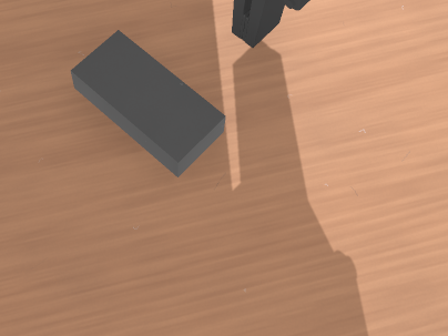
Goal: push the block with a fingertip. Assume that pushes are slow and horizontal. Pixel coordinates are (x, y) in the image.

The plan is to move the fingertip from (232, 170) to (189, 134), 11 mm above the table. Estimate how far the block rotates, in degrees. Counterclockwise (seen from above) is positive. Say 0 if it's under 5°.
0
